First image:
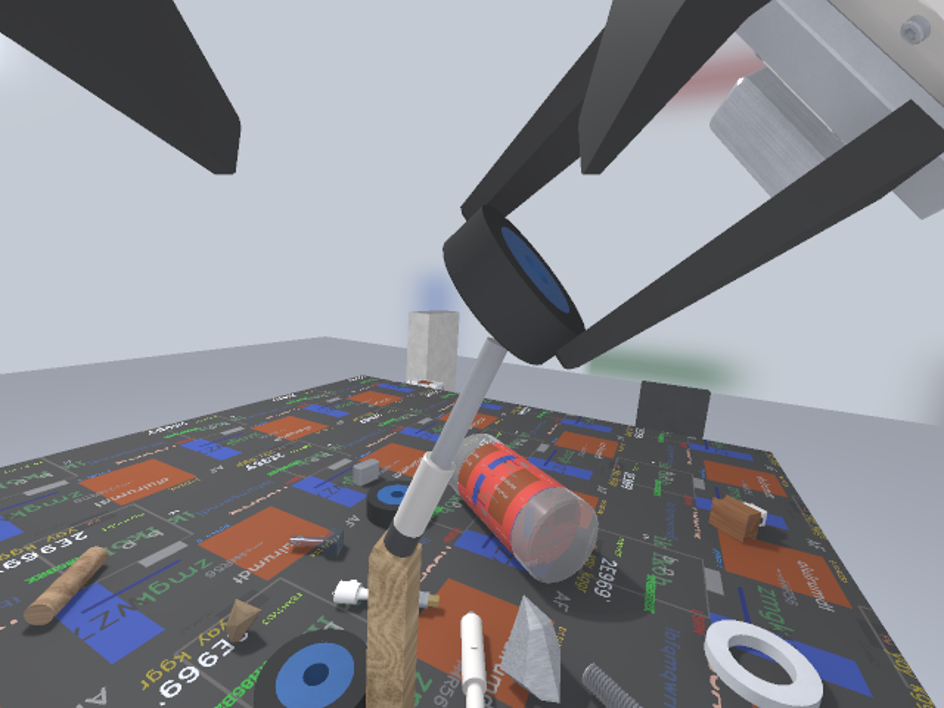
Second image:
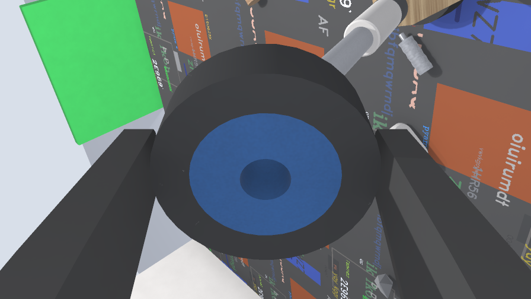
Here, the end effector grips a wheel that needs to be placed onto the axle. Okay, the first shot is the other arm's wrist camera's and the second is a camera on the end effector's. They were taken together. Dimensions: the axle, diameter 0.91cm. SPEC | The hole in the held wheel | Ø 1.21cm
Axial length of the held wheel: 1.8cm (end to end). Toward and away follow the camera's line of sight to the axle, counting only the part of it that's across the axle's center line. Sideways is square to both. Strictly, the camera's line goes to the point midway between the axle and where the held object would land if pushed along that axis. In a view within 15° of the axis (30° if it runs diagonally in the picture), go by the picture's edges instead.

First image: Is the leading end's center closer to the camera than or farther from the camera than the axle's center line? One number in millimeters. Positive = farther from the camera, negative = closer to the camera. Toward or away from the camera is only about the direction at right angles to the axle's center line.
-5
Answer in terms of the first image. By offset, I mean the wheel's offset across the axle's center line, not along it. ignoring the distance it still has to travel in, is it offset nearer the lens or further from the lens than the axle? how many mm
nearer the lens, 5 mm
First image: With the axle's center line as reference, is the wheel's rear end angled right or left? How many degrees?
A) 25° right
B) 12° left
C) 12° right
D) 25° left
A
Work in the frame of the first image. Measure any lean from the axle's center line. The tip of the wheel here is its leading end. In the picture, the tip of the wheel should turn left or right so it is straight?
right
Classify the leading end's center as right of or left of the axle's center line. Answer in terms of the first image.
Left
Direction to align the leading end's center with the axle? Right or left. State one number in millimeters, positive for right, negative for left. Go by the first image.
7
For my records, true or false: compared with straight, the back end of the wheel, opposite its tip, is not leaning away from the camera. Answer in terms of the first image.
True
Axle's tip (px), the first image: (498, 342)
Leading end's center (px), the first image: (496, 302)
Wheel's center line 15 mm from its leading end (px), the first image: (529, 275)
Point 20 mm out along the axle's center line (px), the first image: (522, 293)
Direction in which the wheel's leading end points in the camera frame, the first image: [-0.72, 0.55, 0.42]
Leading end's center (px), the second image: (265, 139)
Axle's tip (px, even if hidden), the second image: (302, 96)
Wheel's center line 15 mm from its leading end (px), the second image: (265, 172)
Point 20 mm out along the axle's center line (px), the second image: (269, 129)
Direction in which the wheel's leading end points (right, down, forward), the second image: [0.00, -0.55, 0.83]
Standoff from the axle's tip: 14 mm
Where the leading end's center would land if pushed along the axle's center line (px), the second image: (287, 117)
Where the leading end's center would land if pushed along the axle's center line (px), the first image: (479, 337)
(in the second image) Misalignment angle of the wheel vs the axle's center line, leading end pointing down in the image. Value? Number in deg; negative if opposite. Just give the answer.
-22
